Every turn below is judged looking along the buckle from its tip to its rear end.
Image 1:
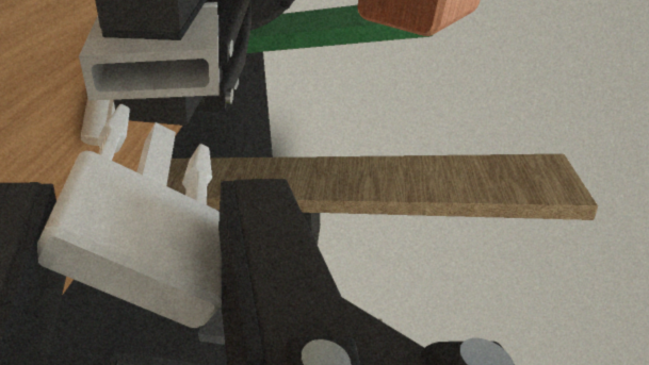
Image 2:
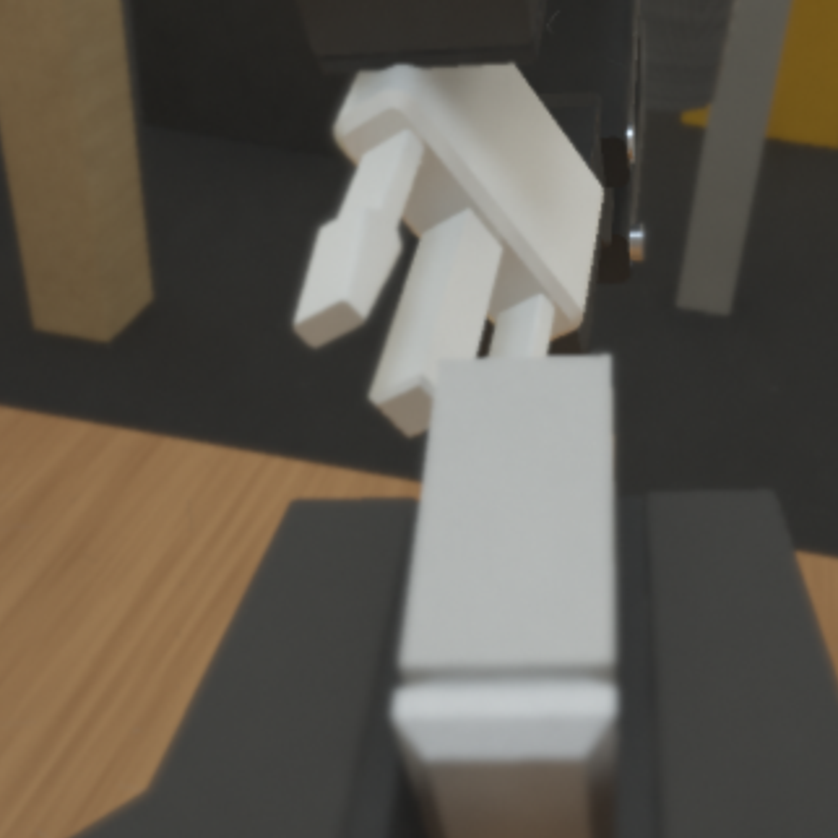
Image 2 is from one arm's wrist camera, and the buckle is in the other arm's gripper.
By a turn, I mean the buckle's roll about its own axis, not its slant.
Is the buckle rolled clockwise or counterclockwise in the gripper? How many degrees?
Counterclockwise, 28°

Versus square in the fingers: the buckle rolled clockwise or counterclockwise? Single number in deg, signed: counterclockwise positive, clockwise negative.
28

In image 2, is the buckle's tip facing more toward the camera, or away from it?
Toward
